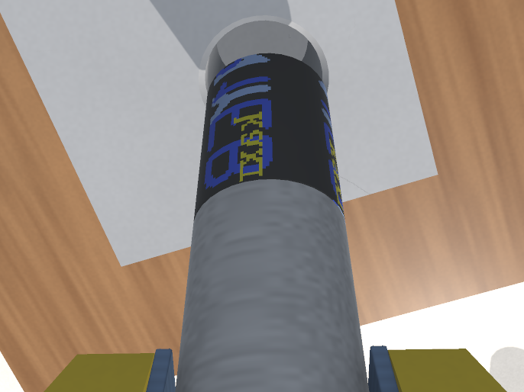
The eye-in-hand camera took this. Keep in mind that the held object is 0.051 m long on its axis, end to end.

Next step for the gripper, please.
Swing the held object's rear end 20° toward the camera, pivoting on its leading end. Move the held object 0.8 mm toward the camera. Then slide it straight in.
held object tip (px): (267, 101)
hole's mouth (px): (263, 80)
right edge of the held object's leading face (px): (327, 99)
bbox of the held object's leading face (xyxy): [207, 51, 326, 145]
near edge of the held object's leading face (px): (264, 51)
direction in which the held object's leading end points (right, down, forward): [0.00, -0.64, 0.77]
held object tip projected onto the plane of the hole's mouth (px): (266, 85)
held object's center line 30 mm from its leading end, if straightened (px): (274, 231)
